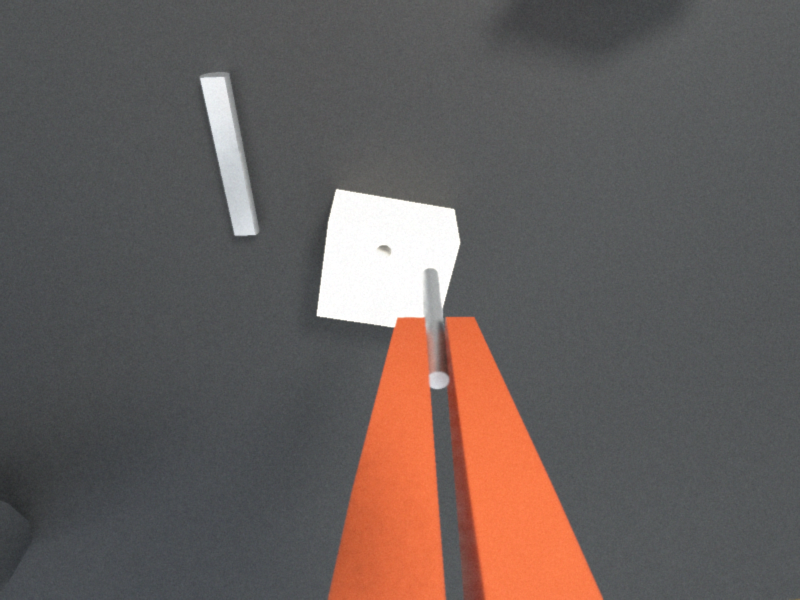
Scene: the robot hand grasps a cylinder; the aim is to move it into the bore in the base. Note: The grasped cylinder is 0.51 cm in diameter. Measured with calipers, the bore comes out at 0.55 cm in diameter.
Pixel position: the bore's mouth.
[383, 252]
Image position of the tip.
[430, 275]
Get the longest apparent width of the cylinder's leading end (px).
18 px
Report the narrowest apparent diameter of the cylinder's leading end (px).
15 px
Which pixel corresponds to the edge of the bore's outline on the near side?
[383, 245]
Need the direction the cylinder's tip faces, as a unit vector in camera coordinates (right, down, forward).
[0.00, -0.56, 0.83]
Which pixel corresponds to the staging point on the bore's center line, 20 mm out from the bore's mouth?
[382, 283]
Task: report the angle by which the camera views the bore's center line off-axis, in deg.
29°
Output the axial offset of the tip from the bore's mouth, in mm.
33.6 mm
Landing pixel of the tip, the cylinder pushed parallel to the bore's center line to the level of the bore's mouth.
[426, 223]
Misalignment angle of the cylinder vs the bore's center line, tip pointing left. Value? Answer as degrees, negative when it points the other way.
0
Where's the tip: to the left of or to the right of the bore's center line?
right
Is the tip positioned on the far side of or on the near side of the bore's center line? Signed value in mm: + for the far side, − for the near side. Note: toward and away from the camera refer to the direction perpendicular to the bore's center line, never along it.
-11.2
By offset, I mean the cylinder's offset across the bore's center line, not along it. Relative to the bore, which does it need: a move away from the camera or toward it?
away
